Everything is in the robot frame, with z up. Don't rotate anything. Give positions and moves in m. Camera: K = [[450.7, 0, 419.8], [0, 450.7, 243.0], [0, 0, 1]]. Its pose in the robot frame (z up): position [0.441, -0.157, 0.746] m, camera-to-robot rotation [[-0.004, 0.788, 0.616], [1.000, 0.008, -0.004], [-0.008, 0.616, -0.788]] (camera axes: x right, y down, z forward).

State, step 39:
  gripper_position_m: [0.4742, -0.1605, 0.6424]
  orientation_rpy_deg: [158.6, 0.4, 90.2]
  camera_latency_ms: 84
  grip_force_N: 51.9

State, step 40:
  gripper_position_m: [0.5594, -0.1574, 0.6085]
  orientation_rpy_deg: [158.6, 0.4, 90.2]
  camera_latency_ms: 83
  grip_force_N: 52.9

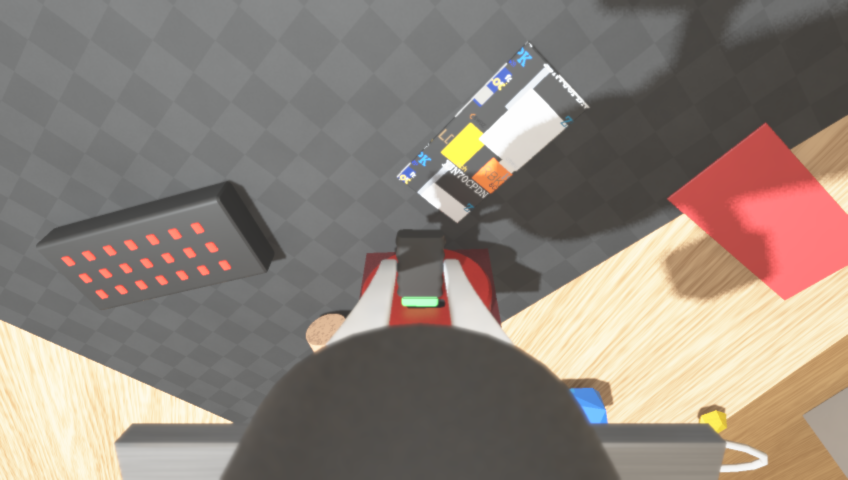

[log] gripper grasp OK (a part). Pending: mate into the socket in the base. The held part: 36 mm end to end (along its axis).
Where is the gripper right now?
[0.5594, -0.1574, 0.6085]
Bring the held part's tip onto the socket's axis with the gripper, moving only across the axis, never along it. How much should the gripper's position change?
[-0.0001, 0.0025, 0.0000]
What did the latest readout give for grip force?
52.9 N
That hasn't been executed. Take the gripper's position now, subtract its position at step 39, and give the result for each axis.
[0.0852, 0.0031, -0.0339]
